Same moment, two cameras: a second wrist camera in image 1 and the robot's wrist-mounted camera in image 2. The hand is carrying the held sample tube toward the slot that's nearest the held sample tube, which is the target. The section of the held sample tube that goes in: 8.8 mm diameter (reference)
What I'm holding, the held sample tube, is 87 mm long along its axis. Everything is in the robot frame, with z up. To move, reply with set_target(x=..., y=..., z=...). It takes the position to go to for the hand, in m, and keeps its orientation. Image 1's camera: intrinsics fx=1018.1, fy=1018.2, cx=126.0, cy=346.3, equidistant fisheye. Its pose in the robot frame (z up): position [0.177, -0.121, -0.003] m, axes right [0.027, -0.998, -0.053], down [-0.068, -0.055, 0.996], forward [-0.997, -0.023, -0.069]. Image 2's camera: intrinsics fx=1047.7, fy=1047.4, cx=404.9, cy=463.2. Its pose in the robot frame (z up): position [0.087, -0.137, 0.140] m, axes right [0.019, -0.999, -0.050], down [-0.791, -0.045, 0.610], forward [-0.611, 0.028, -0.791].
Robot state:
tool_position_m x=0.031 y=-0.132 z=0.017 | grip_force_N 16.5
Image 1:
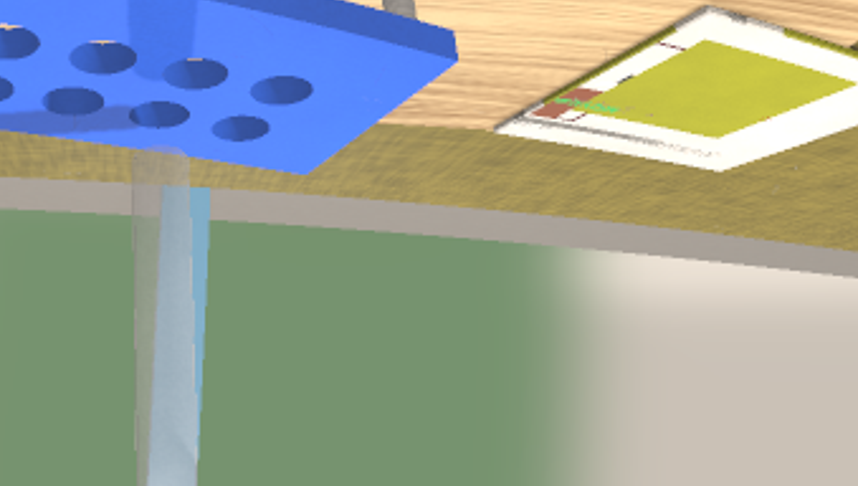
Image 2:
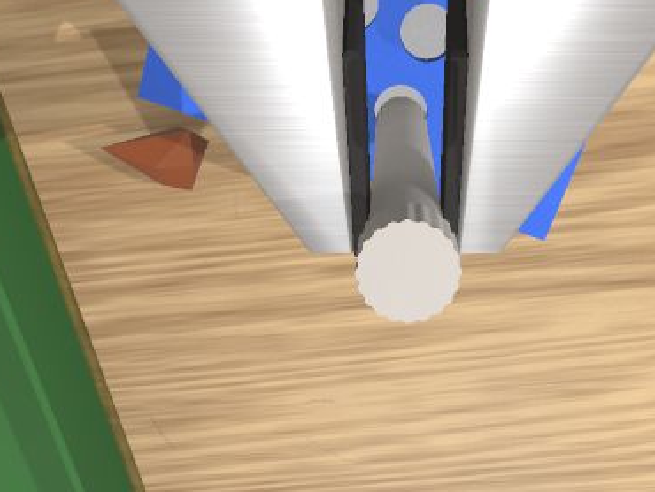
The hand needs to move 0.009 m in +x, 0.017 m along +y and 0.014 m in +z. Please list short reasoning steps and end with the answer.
Now at x=0.031 y=-0.132 z=0.017
Move by x=0.009 y=0.017 z=0.014
x: 0.031 + 0.009 = 0.040
y: -0.132 + 0.017 = -0.115
z: 0.017 + 0.014 = 0.031
So: set_target(x=0.040, y=-0.115, z=0.031)

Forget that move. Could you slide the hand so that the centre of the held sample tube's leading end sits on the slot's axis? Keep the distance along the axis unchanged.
set_target(x=0.031, y=-0.132, z=0.017)
